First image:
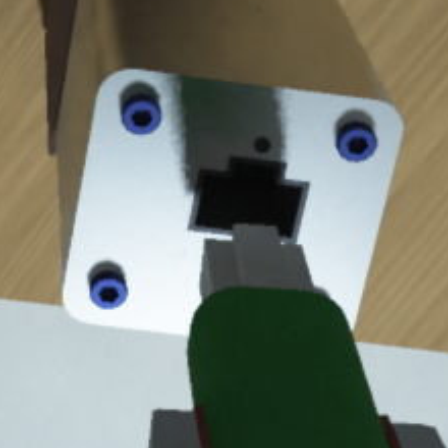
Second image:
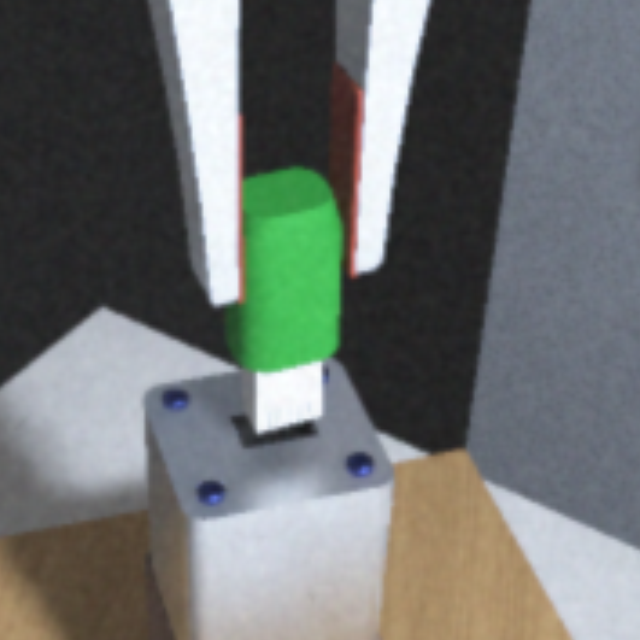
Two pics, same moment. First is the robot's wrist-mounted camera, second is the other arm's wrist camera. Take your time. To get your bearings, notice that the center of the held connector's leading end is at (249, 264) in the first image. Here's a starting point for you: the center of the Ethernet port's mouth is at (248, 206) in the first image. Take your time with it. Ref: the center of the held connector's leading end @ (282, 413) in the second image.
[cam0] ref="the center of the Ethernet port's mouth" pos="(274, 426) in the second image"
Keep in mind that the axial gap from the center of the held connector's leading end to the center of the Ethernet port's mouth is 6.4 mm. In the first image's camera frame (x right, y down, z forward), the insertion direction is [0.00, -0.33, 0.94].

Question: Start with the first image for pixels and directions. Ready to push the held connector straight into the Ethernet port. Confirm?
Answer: Not yet. Twist the held connector 4° clockwise, as seen from its rear end. Move the held connector 2 mm right and 4 mm closer to the camera. Then guide it straight in.
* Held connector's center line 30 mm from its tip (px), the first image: (287, 431)
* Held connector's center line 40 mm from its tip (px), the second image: (282, 215)
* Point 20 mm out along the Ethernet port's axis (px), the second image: (277, 335)
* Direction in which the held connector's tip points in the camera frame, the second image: [0.04, 0.71, 0.70]
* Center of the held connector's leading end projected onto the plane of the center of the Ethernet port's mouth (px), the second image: (281, 441)
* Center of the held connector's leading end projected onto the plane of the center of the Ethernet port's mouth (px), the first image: (241, 235)

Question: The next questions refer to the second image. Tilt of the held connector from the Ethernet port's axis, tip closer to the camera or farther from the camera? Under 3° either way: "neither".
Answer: neither
